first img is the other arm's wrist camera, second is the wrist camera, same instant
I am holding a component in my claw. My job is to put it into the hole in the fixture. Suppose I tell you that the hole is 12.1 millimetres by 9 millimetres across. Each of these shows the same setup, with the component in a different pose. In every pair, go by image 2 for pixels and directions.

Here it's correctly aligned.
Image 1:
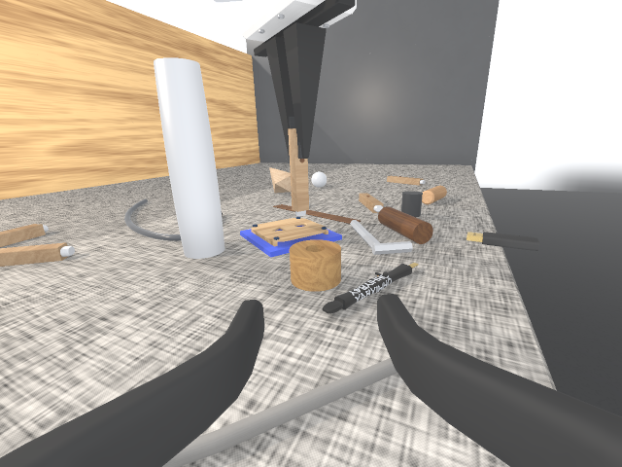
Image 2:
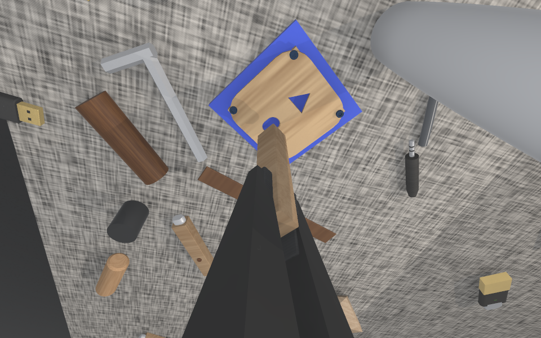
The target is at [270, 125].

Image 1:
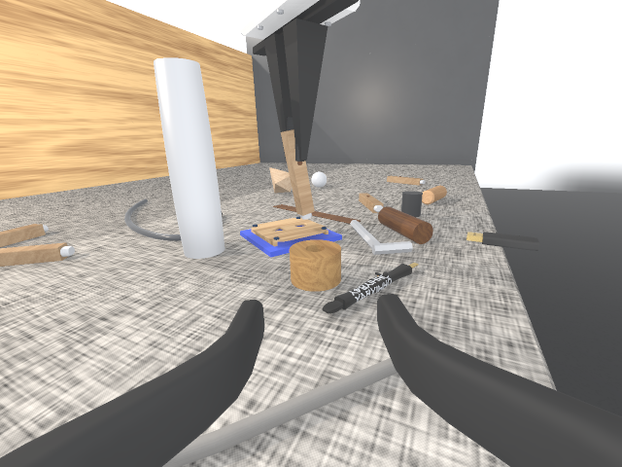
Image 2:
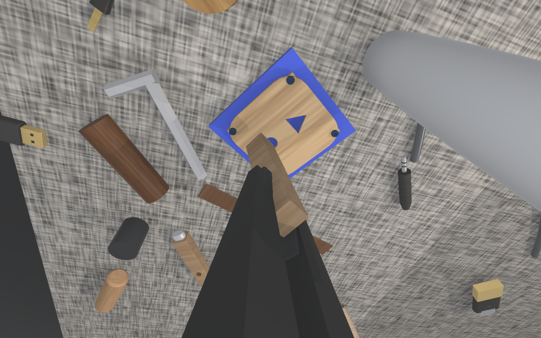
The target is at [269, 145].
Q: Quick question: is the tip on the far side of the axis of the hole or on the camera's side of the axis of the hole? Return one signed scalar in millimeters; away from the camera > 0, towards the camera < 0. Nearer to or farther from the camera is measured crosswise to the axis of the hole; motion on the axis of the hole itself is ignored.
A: -7.1

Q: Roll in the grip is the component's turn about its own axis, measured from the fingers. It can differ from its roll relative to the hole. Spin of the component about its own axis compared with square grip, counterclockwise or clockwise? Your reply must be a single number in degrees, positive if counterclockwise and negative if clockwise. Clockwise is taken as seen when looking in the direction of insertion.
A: 0

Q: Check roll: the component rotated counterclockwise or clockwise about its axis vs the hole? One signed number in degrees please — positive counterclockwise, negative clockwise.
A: 0

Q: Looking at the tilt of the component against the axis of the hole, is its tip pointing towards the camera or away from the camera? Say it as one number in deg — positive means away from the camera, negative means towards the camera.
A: +6

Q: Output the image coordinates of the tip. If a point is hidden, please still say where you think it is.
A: [258, 142]

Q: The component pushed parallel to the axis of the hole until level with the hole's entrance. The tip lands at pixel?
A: [258, 136]

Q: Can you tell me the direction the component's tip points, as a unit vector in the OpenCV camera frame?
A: [-0.18, -0.45, 0.87]

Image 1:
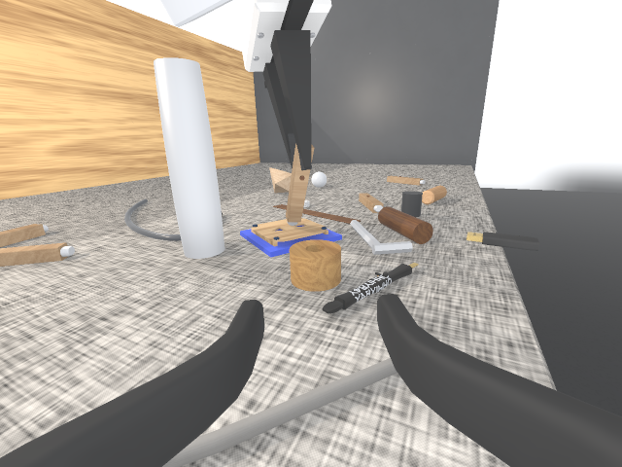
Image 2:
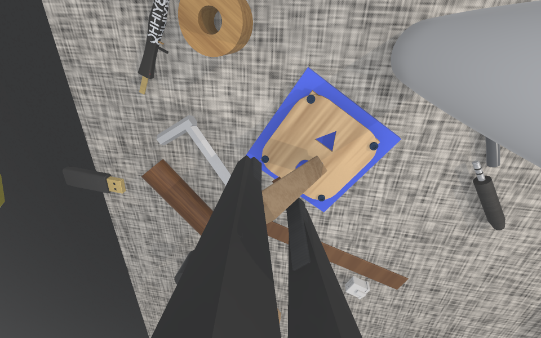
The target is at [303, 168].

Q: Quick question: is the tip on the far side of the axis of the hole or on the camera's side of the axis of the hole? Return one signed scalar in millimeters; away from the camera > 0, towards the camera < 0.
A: -2.8

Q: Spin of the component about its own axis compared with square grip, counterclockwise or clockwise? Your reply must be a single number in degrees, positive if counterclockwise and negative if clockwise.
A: +3

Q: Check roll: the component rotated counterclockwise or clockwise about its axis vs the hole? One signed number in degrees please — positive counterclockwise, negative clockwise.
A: -15

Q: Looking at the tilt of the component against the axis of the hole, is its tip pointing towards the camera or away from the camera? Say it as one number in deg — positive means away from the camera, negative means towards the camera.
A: +11

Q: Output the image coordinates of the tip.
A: [316, 166]

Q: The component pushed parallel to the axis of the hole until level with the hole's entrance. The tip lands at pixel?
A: [316, 165]

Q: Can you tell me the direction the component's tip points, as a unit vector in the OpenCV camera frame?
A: [0.45, -0.24, 0.86]

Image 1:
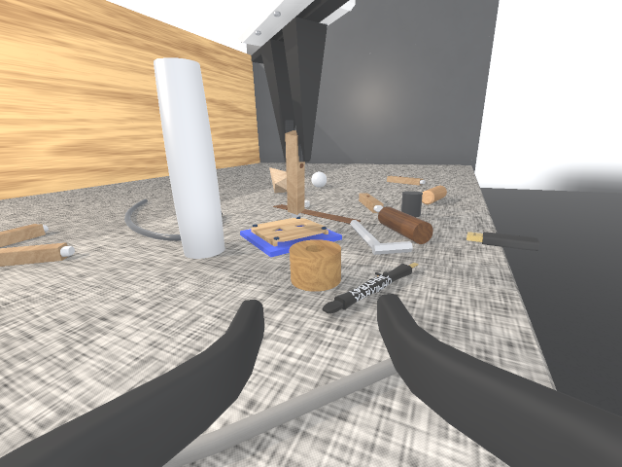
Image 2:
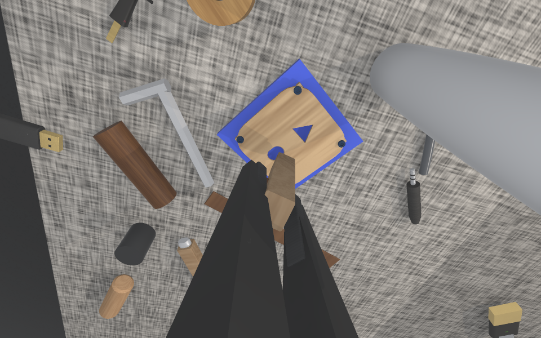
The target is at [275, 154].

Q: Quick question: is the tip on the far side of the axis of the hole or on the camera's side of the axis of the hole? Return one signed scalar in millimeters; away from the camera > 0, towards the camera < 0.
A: +1.9

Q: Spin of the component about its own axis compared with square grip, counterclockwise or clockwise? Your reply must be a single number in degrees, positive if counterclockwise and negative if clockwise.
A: +24

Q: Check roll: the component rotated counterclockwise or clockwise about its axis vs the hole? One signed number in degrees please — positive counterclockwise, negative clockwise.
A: +26

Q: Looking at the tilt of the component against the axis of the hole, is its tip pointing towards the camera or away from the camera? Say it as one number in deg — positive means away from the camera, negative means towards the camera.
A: +16

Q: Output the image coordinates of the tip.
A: [283, 162]

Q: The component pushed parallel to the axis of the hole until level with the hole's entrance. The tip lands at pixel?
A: [282, 155]

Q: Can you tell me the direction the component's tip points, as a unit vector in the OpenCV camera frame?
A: [0.09, -0.25, 0.96]
